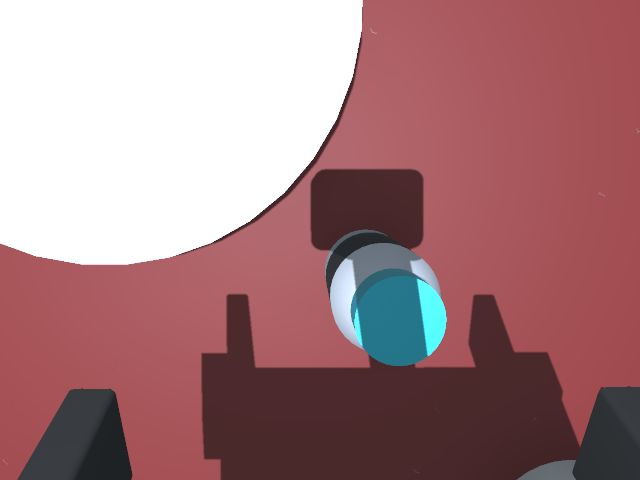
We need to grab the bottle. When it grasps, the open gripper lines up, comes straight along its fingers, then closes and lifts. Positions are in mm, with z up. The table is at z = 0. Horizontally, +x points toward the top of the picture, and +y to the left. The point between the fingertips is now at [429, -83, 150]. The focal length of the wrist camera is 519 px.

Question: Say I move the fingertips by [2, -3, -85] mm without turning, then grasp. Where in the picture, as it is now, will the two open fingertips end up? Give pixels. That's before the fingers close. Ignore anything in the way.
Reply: [219, 312] and [466, 312]

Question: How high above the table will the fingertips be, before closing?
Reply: 65 mm

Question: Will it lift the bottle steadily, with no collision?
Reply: Yes.

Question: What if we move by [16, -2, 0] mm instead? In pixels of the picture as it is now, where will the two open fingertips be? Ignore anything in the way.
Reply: [136, 348] and [595, 347]

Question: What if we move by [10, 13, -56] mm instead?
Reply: [148, 310] and [444, 310]
